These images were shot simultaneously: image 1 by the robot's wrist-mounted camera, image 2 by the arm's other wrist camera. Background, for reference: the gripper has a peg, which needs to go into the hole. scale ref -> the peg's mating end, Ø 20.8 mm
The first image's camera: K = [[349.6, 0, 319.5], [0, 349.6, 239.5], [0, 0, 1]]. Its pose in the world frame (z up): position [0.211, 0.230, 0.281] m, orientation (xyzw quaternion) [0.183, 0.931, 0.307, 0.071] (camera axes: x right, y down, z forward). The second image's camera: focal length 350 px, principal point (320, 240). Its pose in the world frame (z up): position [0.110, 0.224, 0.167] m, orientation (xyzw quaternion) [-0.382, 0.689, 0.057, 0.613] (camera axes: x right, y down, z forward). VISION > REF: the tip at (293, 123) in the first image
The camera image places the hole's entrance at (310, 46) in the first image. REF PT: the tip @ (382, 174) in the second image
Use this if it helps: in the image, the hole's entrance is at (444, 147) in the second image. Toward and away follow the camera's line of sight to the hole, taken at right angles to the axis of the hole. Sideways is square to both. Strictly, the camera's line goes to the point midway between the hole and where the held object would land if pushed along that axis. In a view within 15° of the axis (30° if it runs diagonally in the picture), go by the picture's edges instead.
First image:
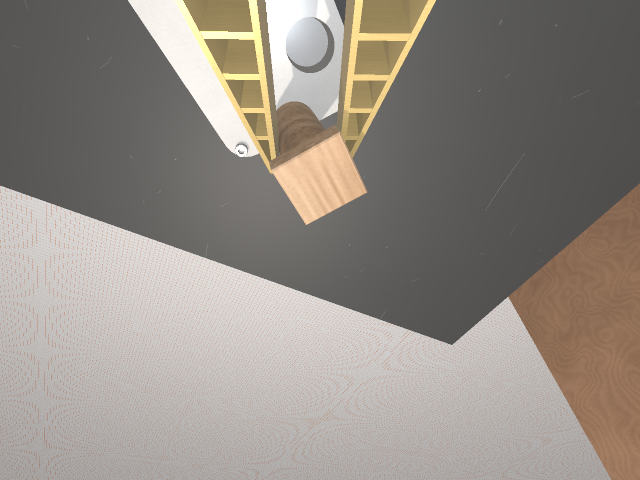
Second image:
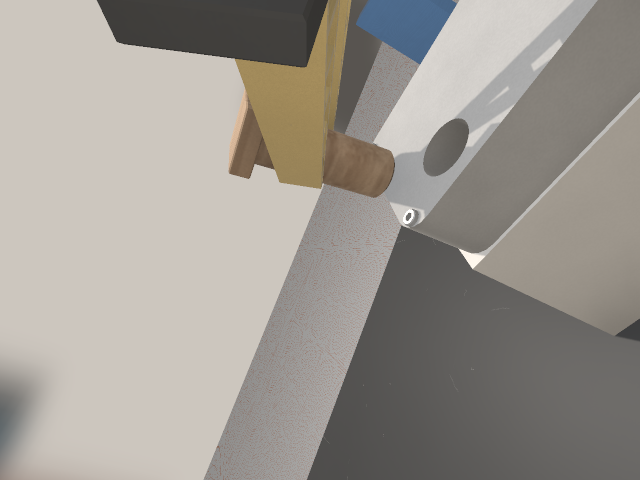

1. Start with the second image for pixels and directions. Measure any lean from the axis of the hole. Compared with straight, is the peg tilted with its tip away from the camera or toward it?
It's tilted with its tip away from the camera.

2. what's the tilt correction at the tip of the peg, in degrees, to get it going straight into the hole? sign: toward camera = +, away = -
+2.9°

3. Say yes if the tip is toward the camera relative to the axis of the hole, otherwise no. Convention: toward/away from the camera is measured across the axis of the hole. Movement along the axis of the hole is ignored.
no

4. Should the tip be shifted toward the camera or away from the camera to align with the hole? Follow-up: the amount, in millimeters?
toward, 26.6 mm

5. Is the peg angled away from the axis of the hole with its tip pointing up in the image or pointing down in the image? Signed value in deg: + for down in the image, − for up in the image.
-5.8

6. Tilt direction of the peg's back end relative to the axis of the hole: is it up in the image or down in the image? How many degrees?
down, 5.8 degrees
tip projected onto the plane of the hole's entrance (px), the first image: (293, 122)

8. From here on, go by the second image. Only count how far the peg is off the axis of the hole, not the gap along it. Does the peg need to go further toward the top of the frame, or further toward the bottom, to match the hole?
Further toward the top

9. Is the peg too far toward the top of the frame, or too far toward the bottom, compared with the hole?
Too far toward the bottom
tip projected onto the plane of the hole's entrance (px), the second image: (388, 177)
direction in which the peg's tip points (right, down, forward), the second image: [0.91, 0.20, 0.37]
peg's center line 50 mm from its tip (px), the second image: (268, 138)
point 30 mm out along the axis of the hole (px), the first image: (317, 53)
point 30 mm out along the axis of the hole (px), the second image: (372, 109)

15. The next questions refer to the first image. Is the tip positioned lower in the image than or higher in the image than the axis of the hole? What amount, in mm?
lower, 31.4 mm

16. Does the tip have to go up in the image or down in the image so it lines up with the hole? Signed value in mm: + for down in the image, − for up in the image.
-31.4
